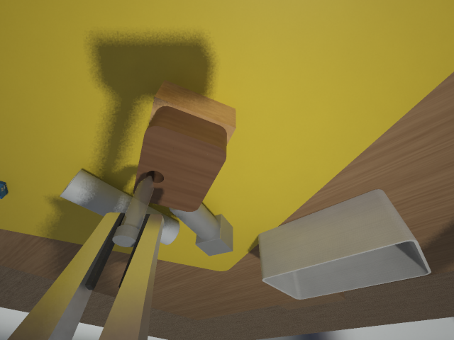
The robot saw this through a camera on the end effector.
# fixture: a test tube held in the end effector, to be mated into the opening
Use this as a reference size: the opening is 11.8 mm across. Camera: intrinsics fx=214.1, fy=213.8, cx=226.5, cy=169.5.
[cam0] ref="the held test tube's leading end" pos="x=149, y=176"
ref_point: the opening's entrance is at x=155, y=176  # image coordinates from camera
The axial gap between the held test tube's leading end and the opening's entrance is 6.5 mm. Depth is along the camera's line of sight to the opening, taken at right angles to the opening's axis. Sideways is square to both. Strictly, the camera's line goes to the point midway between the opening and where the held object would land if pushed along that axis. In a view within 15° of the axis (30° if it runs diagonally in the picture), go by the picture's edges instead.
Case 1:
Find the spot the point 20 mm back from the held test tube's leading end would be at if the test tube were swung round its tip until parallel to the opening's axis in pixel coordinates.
x=140, y=202

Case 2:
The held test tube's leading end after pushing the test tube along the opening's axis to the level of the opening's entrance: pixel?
x=152, y=169

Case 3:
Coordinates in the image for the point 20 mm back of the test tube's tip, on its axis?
x=140, y=201

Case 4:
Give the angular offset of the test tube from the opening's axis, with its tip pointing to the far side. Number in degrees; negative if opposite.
+1

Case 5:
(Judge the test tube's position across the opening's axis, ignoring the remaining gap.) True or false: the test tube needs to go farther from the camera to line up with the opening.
True

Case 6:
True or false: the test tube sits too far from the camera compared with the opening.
False
